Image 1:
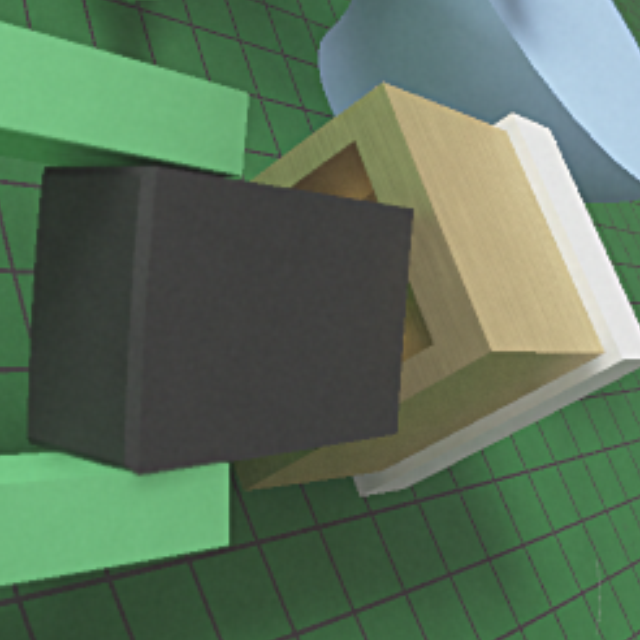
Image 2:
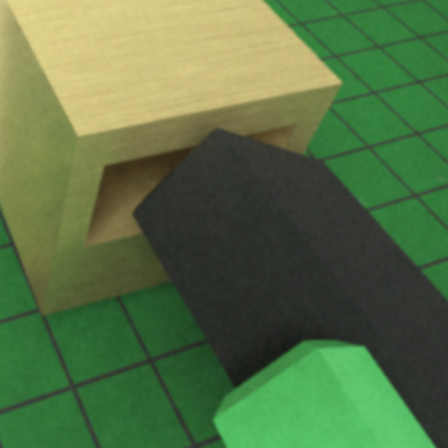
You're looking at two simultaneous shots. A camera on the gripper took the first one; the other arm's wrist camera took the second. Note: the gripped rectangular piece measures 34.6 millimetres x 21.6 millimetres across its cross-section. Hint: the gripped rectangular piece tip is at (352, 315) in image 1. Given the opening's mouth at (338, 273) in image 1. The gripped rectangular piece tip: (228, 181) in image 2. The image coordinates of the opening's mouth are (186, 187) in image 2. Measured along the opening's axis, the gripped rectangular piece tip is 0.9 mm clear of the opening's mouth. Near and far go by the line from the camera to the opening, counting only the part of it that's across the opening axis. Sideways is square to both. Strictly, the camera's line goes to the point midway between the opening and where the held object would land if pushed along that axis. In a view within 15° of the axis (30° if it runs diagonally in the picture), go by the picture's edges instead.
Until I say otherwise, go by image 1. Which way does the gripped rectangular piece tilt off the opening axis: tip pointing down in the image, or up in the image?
up
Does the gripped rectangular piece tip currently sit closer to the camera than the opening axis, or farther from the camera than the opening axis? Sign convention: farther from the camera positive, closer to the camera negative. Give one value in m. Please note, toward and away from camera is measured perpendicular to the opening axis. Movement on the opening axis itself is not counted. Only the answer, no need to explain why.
-0.0045
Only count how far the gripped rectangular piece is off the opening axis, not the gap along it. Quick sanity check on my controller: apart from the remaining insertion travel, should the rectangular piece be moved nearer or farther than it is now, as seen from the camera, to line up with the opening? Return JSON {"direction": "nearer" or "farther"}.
{"direction": "farther"}
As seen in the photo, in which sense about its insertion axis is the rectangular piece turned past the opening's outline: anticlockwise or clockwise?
clockwise
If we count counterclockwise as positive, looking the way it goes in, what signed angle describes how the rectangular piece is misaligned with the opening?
-32°
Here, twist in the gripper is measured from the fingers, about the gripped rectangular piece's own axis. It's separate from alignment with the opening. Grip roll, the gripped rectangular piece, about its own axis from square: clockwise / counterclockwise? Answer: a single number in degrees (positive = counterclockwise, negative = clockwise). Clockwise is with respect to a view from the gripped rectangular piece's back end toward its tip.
-3
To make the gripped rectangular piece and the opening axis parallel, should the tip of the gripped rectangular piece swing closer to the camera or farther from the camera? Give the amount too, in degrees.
closer, 1°
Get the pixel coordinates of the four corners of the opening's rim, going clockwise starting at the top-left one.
(256, 212), (354, 139), (434, 344), (324, 408)
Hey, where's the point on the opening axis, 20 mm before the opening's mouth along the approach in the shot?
(254, 263)
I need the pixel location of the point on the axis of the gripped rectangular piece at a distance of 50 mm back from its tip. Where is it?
(111, 314)
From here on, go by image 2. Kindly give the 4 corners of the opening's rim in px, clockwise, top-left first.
(104, 165), (296, 124), (253, 205), (83, 247)
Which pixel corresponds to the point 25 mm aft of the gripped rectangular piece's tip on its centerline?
(317, 300)
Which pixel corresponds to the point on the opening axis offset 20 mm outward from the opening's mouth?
(247, 283)
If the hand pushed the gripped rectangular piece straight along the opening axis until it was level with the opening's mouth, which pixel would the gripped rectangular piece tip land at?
(225, 177)
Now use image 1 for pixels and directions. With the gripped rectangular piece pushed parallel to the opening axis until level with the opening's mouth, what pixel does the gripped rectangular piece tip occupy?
(356, 316)
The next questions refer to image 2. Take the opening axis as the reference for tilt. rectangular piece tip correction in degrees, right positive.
2
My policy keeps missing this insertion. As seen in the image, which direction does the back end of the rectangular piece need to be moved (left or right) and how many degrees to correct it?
Left, 2 degrees
